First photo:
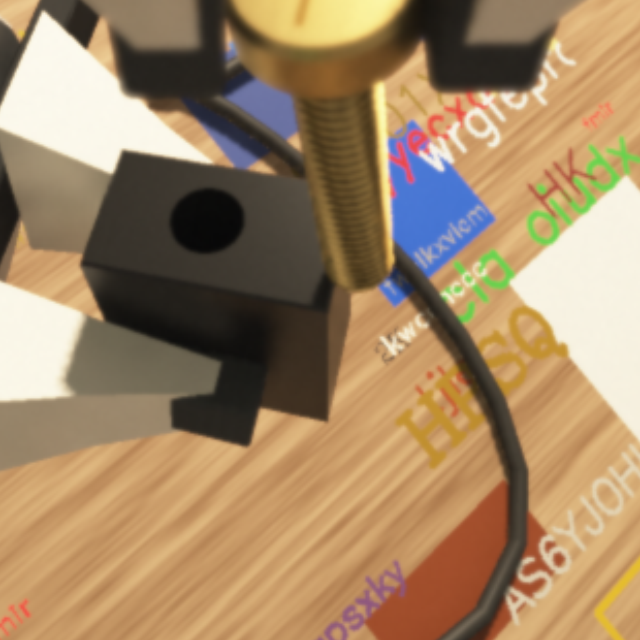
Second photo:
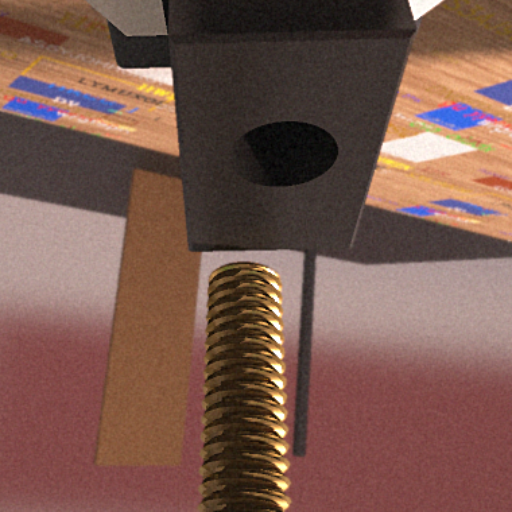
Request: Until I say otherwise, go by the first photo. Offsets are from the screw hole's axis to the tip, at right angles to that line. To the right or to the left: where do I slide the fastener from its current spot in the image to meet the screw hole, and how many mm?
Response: To the left, 17 mm

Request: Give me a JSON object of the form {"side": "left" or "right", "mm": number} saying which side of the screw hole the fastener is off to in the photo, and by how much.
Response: {"side": "right", "mm": 17}

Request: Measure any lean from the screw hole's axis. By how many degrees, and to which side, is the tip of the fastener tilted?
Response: 5° to the right

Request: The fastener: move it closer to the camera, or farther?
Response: Farther

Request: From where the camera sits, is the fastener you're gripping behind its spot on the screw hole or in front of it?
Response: In front
